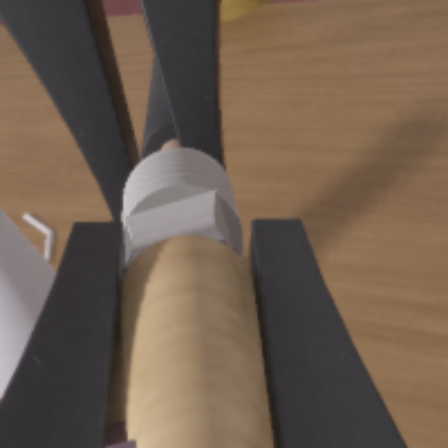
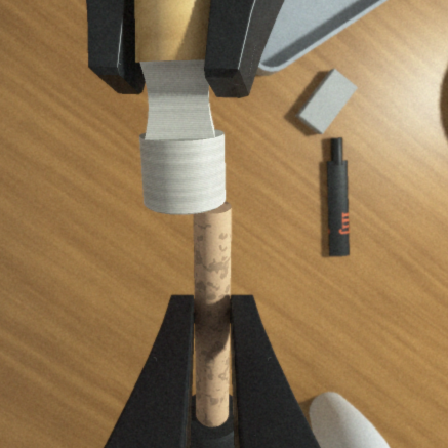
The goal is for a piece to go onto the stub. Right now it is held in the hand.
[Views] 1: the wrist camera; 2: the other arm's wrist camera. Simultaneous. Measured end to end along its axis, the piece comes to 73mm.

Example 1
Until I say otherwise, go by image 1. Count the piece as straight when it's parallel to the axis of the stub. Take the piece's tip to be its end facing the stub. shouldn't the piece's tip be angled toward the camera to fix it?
no

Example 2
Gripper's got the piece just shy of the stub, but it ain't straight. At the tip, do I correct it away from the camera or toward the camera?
Away

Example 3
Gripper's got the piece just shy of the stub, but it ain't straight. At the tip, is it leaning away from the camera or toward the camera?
Toward

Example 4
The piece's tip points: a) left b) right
a

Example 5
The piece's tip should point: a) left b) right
b

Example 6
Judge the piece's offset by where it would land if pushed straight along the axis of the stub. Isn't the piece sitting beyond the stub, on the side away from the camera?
No

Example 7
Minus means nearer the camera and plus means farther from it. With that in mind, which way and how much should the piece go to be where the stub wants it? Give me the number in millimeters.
+16 mm

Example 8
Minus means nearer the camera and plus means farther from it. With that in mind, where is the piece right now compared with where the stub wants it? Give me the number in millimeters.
-16 mm
